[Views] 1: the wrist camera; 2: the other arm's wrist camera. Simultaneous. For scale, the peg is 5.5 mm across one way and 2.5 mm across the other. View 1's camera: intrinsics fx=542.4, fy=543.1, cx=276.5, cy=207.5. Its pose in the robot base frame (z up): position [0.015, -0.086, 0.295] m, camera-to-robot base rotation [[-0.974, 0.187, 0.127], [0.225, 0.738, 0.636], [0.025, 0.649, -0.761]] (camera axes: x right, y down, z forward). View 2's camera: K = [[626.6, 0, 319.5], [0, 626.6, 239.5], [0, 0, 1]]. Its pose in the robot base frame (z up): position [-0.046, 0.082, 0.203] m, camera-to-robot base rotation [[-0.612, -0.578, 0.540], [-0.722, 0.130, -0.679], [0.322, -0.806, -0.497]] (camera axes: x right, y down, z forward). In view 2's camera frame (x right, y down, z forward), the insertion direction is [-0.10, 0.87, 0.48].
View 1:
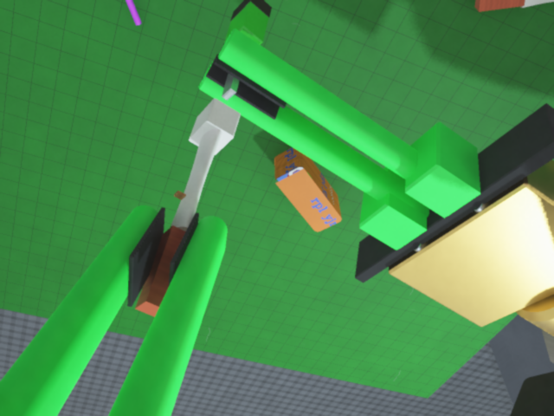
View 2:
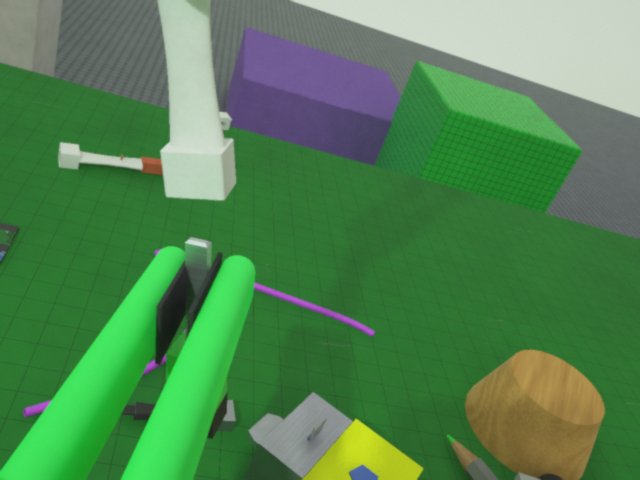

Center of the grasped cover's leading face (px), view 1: (218, 115)
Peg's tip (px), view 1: (228, 95)
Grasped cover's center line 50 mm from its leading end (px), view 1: (176, 239)
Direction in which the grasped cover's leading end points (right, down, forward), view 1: [0.18, -0.81, 0.56]
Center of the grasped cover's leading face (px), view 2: (201, 190)
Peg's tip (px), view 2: (198, 240)
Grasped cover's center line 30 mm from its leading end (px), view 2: (188, 53)
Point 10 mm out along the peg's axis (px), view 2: (198, 201)
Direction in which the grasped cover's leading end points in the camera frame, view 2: [0.00, 0.88, 0.47]
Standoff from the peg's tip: 12.1 mm
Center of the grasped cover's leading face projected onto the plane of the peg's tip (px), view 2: (201, 237)
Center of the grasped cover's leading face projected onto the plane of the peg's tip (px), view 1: (225, 92)
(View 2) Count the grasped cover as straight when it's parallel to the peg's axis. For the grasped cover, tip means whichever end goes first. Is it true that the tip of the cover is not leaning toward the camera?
No
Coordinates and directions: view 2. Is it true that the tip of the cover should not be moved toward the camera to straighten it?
Yes
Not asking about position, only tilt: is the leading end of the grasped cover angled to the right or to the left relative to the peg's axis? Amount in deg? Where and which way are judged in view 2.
Right, 5°
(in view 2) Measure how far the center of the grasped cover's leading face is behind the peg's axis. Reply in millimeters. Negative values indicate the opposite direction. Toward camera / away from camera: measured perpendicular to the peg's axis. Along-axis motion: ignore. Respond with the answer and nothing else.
1.4
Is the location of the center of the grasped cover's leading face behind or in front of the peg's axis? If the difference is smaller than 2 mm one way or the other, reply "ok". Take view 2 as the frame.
ok
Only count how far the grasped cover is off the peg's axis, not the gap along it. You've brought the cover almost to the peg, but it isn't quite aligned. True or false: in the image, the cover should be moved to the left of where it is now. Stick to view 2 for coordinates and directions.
True
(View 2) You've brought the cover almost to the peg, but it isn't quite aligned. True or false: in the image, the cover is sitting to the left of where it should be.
False
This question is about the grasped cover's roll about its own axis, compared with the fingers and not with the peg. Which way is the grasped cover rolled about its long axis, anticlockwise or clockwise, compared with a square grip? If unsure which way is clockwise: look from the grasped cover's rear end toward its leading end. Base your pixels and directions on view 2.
Clockwise
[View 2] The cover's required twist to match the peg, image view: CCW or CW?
CW
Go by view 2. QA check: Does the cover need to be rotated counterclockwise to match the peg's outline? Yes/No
No
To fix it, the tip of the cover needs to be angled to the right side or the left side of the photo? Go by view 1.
It needs to be angled to the left side.
